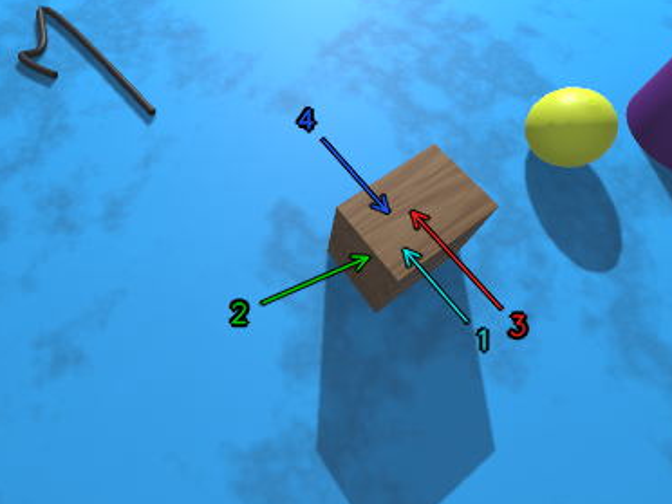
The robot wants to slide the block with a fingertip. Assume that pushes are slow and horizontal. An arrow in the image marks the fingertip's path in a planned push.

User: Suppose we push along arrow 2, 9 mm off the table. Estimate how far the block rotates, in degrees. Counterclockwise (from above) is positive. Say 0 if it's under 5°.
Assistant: 0
